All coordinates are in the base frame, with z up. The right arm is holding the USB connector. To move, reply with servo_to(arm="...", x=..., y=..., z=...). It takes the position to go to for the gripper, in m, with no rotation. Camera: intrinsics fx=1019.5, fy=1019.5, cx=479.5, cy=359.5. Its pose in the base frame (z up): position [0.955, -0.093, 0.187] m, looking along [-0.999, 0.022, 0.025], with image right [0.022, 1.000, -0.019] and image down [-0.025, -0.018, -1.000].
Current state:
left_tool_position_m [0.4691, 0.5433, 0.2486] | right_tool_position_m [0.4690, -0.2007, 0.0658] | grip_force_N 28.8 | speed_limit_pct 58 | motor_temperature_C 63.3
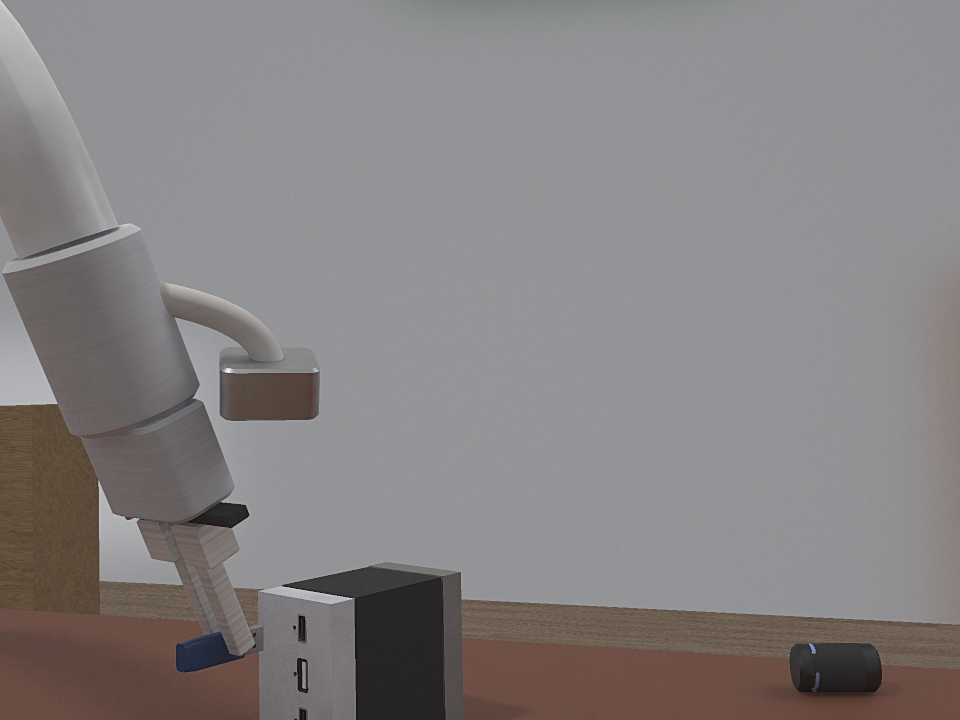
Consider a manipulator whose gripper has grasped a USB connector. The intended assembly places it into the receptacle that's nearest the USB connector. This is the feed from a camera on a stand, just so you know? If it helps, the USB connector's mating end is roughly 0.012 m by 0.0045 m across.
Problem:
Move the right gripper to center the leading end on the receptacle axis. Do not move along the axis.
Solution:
servo_to(arm="right", x=0.4738, y=-0.1950, z=0.0671)
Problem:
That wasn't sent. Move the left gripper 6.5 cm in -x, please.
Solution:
servo_to(arm="left", x=0.4041, y=0.5433, z=0.2486)
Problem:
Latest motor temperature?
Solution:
63.3 C
